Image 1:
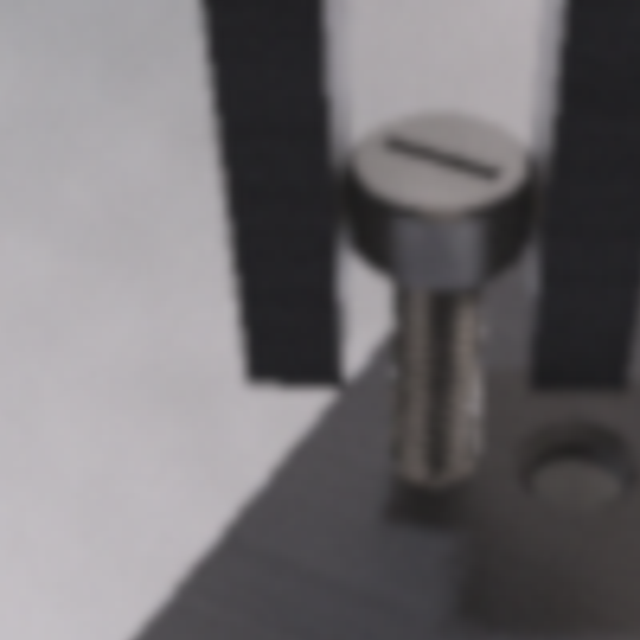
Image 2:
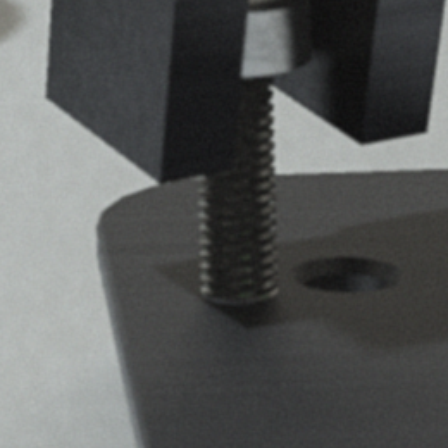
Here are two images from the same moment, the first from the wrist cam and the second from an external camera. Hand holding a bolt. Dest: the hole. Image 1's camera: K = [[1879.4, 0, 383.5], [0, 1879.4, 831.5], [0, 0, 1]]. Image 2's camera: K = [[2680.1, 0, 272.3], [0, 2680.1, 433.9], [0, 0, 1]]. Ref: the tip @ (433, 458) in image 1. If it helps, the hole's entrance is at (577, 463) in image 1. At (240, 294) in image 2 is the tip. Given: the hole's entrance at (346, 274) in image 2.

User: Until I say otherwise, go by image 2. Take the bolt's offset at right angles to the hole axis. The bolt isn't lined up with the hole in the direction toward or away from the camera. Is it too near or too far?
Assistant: Too near
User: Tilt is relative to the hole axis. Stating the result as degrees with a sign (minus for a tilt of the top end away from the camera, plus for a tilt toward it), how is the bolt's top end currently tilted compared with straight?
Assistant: -2°
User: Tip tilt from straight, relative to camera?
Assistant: 2° toward the camera.
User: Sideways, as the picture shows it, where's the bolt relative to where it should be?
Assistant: Too far left
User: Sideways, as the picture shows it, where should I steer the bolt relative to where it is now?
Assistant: Further right
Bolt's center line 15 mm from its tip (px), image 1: (438, 273)
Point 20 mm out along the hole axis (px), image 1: (603, 218)
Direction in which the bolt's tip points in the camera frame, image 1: [0.00, 0.62, 0.79]
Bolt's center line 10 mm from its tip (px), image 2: (236, 165)
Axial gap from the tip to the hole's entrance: 0.3 mm
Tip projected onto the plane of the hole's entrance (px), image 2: (240, 297)
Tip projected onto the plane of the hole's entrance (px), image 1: (433, 461)
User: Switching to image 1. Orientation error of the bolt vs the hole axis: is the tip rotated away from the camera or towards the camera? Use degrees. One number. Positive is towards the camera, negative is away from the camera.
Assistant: +3
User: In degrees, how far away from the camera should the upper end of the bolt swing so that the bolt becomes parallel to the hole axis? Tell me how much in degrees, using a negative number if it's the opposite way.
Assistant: -3
